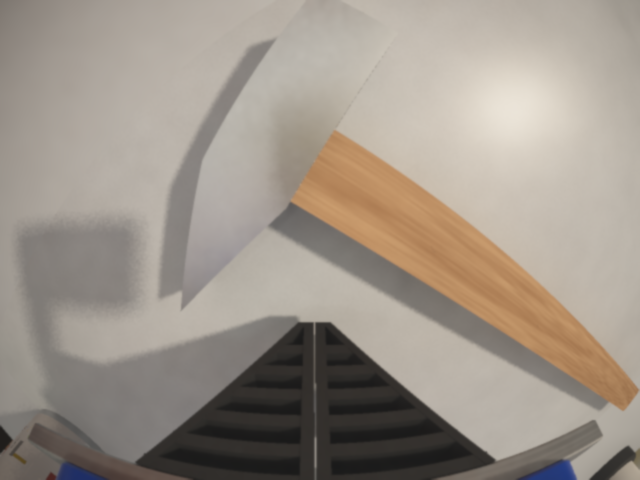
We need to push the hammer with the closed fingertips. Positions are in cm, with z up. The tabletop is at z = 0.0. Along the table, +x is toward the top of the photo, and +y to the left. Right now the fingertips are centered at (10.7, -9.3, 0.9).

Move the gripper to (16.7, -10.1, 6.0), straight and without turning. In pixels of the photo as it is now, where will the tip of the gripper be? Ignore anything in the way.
(414, 29)

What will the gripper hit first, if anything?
Nothing

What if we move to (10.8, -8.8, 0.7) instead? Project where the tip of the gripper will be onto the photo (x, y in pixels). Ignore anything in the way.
(296, 336)

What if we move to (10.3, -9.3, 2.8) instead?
(315, 398)
